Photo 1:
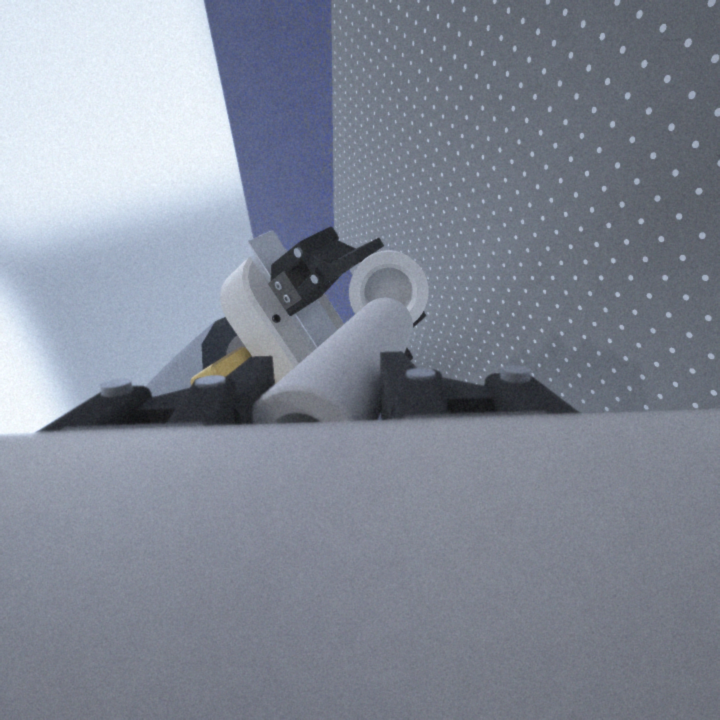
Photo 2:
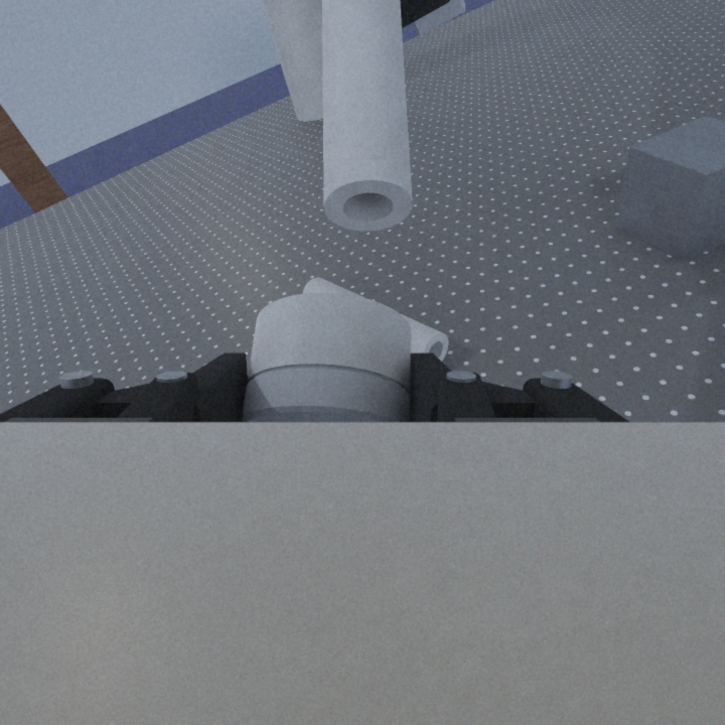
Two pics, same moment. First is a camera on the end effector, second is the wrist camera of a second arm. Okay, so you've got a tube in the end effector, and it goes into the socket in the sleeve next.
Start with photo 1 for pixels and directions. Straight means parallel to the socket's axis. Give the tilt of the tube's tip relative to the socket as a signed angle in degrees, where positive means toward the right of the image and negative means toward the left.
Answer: +9°
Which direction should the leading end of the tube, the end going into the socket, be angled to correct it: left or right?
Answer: left
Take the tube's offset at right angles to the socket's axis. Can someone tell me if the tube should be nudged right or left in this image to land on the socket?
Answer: It should be nudged right.
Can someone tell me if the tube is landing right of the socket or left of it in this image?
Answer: It's landing left of it.
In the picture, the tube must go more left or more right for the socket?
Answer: More right
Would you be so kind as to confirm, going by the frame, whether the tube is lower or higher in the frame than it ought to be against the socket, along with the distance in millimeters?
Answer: Lower, 8.7 mm
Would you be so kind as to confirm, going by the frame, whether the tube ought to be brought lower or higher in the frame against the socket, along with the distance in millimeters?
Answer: Higher, 8.7 mm
